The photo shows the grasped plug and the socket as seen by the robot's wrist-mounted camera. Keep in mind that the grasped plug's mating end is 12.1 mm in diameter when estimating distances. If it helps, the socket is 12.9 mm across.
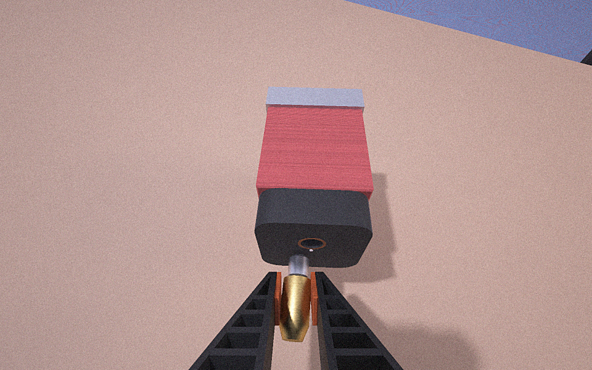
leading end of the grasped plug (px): (299, 256)
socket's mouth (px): (311, 243)
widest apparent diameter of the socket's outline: 23 px
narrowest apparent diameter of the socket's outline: 9 px
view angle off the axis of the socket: 67°
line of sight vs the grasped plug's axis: 69°
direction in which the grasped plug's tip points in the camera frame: [0.09, -0.80, 0.59]
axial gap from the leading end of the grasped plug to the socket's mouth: 2.3 mm
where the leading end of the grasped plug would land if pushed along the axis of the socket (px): (299, 252)

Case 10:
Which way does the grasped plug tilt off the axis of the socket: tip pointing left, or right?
right

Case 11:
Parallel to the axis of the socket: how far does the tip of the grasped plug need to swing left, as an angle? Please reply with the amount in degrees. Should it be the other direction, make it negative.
3

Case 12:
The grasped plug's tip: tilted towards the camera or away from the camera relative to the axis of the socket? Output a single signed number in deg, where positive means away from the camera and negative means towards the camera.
1

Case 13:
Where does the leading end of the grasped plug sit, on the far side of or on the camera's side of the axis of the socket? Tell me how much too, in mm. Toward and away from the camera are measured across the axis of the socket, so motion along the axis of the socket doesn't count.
far side, 14.5 mm
